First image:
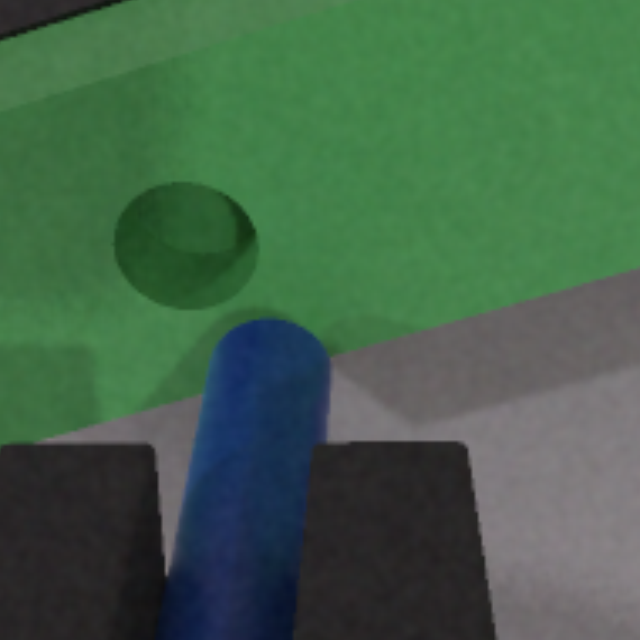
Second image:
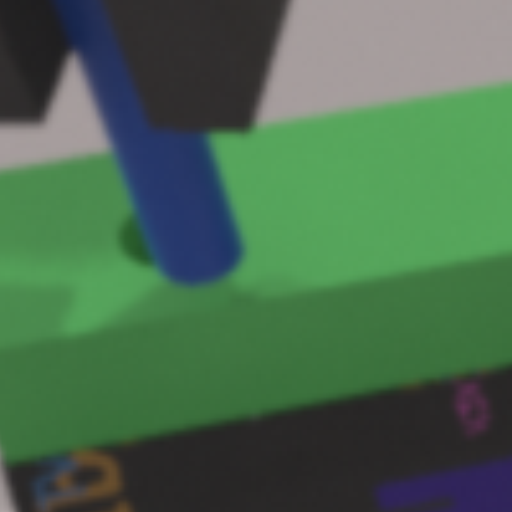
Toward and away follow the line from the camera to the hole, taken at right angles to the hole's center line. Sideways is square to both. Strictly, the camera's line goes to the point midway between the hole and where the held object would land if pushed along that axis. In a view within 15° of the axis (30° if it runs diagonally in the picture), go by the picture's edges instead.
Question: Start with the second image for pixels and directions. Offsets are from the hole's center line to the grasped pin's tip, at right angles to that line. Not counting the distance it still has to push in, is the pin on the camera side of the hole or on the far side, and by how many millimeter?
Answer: On the camera side, 8.7 mm.
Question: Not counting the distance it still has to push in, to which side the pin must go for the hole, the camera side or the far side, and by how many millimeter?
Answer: To the far side, 8.7 mm.
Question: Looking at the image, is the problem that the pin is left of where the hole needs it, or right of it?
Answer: It's right of it.
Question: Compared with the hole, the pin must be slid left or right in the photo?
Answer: Left
